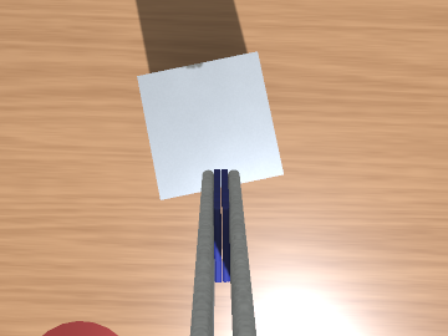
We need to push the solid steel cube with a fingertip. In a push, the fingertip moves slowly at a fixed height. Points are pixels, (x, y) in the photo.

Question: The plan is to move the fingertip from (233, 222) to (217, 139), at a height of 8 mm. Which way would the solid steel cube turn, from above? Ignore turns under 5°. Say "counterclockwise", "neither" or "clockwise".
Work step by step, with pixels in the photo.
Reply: In the photo, it goes mostly up.
The center of mass is at (211, 117).
The push's line passes through the center of mass.
Pushing up, through the center of mass, slides it with almost no turn.
Answer: neither
